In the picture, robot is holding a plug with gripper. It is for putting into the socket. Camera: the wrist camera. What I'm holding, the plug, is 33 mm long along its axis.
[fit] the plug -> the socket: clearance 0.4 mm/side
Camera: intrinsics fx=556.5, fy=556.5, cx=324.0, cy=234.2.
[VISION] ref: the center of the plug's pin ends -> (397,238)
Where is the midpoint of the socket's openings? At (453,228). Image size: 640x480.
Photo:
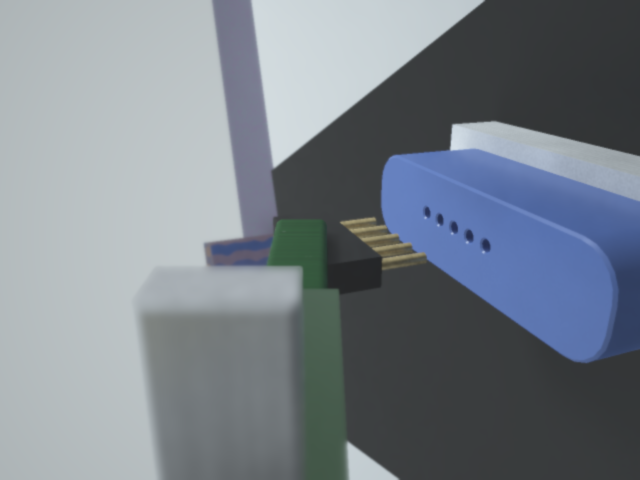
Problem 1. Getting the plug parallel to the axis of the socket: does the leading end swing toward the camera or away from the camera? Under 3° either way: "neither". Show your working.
If it were straight, the plug would be seen about 63° from end-on
It's seen about 63° from end-on
Its tail end leans 63 - 63 = 0°
Answer: neither
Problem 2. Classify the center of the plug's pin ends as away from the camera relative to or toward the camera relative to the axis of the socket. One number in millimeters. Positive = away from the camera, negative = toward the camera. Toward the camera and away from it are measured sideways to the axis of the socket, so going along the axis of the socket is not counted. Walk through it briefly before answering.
Leading end at (397,238), socket at (453,228)
Gap along the axis ≈ 17.6 mm
Pushed straight in, it lands at (446,231)
Its miss has a component of 7.2 px away from the camera
Scale that way ≈ 1.75 px/mm
Offset = 7.2 / 1.75 = 4.1 mm
Answer: 4.1
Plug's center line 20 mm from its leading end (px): (336,247)
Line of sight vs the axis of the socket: 57°
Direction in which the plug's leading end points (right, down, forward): [0.93, -0.13, 0.34]
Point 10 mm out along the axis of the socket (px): (425,232)
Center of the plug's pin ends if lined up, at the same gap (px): (403,235)
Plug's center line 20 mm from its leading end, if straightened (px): (336,247)
